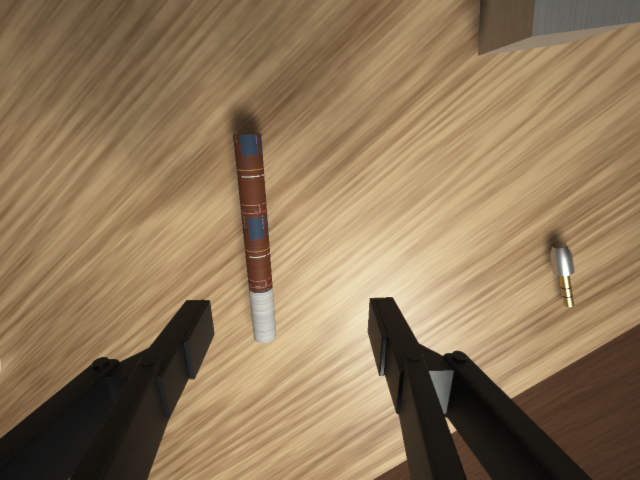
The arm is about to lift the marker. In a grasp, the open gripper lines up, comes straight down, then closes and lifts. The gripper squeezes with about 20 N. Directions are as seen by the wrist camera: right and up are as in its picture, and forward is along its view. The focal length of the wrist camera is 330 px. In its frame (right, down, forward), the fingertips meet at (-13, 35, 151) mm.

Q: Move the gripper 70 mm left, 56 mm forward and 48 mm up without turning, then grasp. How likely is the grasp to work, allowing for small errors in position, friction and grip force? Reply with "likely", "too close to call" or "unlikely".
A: unlikely

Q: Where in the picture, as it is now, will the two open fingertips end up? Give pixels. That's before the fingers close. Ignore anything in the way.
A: (129, 220) and (244, 219)

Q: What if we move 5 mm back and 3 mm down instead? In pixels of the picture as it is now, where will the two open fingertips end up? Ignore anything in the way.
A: (209, 326) and (369, 323)

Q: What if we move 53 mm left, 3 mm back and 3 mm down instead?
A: (91, 326) and (251, 324)
